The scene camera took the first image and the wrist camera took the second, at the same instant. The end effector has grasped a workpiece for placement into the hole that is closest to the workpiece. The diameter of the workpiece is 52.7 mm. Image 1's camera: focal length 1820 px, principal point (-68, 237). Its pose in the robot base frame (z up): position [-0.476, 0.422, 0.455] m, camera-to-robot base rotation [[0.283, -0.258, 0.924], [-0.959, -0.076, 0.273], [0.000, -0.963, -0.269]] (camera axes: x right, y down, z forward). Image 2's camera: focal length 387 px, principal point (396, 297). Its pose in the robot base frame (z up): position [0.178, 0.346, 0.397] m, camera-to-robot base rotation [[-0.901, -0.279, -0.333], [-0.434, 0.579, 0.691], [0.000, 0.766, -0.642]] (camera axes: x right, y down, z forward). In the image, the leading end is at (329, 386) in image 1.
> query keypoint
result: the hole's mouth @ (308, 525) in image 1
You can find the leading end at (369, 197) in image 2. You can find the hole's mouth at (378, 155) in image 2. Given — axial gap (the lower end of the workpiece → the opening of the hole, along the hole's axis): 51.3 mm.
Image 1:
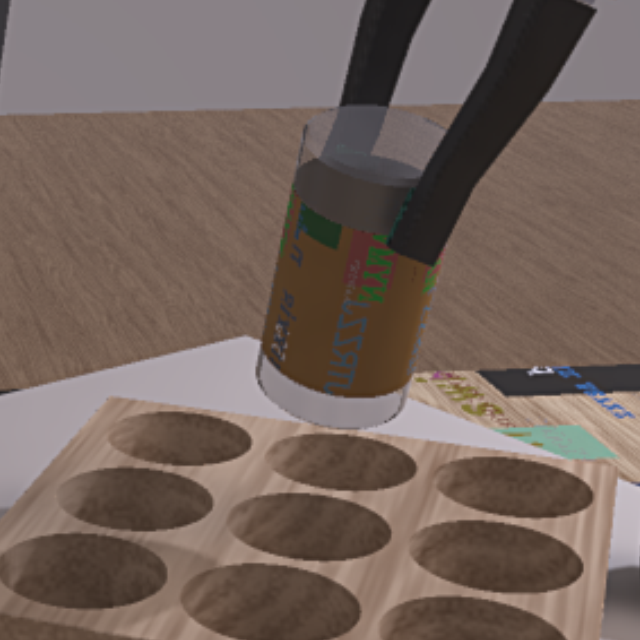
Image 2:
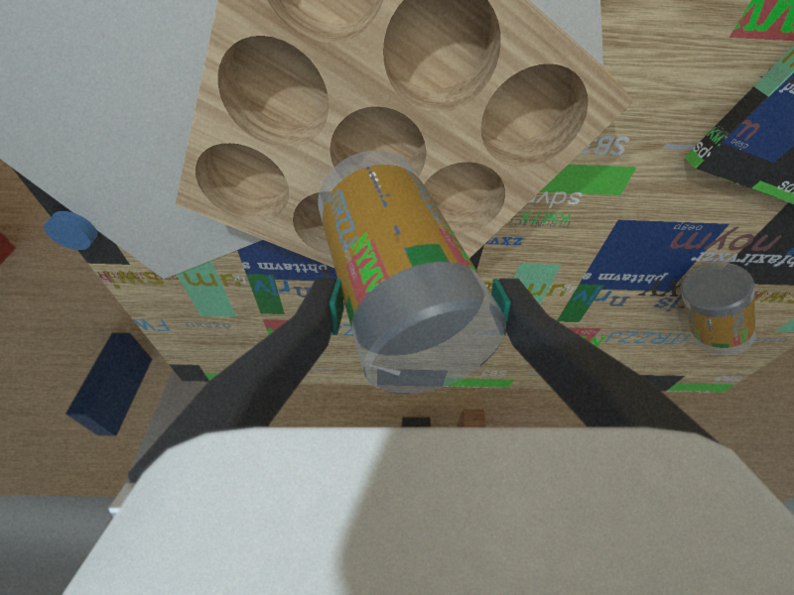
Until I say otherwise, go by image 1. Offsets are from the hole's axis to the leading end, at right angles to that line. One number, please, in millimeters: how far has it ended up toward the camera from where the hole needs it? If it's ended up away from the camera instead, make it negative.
-4.6 mm
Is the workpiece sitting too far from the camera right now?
Yes
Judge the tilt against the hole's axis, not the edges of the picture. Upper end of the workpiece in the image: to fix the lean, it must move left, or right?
left
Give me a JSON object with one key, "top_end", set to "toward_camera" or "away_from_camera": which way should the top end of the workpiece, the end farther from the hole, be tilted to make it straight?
{"top_end": "away_from_camera"}
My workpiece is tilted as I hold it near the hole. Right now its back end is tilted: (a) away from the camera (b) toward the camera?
b
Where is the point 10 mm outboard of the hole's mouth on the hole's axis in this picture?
(309, 499)
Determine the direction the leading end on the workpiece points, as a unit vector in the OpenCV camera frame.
[-0.07, 0.85, 0.53]
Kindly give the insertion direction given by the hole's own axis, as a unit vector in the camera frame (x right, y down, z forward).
[0.00, 0.96, 0.27]
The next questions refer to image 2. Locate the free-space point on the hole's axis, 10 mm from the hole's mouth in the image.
(377, 164)
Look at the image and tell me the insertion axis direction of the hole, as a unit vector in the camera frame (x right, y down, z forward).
[0.00, -0.77, 0.64]
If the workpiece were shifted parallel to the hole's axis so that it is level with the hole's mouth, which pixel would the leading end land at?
(373, 146)
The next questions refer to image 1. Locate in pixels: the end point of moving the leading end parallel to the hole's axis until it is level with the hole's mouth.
(321, 521)
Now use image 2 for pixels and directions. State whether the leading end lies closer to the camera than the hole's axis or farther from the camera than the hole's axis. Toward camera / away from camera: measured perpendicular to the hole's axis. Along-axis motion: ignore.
Closer
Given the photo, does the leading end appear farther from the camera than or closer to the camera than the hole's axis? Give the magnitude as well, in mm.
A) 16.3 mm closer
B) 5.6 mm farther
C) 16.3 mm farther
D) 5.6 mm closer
D
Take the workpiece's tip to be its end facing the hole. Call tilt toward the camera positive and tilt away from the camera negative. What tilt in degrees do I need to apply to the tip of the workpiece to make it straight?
+3.0°
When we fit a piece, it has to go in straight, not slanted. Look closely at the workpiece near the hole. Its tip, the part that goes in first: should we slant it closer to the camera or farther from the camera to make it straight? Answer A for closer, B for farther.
A
